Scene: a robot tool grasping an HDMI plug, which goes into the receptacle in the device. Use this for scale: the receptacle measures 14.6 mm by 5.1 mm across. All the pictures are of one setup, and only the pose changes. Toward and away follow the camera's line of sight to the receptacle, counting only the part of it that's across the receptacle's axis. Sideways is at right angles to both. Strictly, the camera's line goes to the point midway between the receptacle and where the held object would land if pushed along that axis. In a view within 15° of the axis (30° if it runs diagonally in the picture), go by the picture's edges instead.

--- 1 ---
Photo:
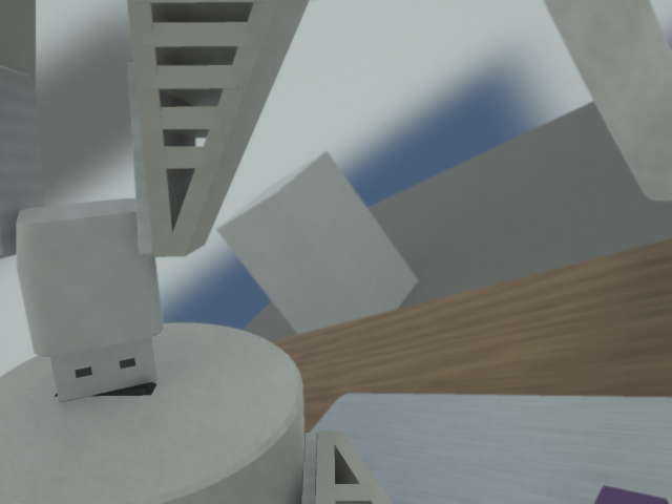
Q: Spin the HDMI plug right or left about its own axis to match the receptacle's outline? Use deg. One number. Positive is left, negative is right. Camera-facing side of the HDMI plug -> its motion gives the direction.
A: 23.6
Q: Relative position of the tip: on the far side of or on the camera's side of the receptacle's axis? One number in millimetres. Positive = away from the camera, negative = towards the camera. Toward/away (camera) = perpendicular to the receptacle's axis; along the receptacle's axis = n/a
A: 0.1
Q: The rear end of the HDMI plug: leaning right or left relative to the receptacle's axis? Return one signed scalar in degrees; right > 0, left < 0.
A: -0.5
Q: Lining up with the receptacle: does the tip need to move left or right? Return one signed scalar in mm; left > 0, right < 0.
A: 0.0

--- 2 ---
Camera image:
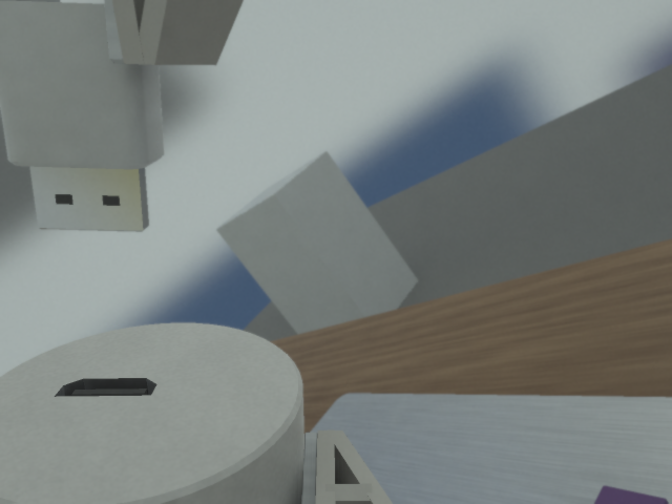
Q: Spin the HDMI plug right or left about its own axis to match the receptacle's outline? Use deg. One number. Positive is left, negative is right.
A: -0.1
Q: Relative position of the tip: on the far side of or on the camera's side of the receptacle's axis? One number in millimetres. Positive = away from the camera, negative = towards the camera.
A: -2.8
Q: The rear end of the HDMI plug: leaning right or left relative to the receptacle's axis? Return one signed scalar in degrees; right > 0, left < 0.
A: 2.0
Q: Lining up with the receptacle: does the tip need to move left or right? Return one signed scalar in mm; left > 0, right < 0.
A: 1.6

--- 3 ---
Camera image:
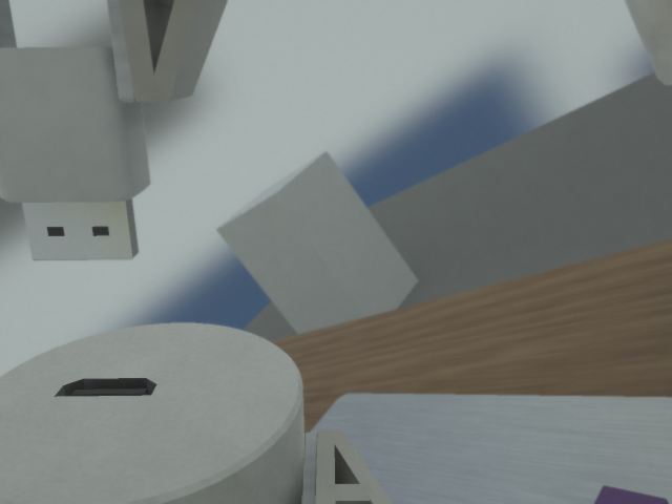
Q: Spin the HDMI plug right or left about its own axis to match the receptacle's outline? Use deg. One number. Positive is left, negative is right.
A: 0.0
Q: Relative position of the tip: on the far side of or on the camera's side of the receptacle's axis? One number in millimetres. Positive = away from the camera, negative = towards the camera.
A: 0.0
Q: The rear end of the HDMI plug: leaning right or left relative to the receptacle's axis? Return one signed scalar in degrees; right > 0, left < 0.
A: 0.0
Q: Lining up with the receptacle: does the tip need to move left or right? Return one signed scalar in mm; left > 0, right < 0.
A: 0.0

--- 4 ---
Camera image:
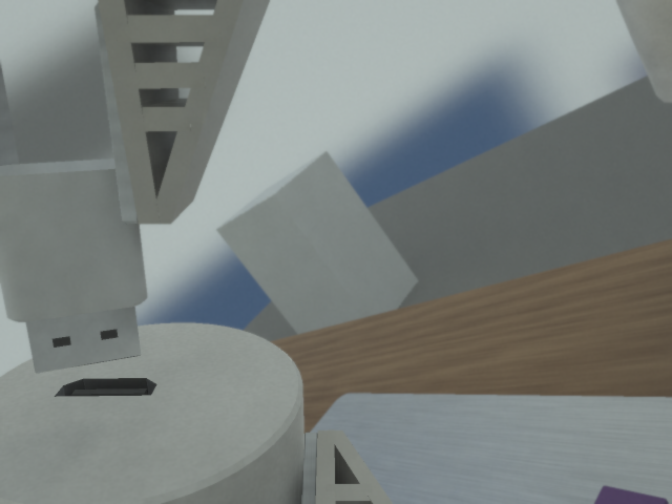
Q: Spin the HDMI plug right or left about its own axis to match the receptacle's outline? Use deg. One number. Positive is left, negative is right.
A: 20.7
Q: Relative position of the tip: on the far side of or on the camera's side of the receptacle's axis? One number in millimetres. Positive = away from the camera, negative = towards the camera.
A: -2.7
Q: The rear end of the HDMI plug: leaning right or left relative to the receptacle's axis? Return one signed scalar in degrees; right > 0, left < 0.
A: 0.2
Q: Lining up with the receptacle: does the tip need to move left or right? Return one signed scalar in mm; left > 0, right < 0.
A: -1.9
